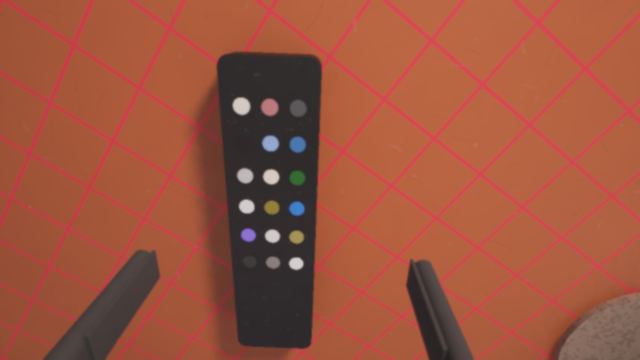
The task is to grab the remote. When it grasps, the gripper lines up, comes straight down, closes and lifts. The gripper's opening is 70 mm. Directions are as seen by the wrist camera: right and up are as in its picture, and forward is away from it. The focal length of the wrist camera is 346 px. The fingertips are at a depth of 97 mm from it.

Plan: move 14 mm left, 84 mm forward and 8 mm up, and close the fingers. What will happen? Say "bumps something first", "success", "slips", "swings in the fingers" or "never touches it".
success

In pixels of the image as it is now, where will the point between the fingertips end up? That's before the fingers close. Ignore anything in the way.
[272, 211]
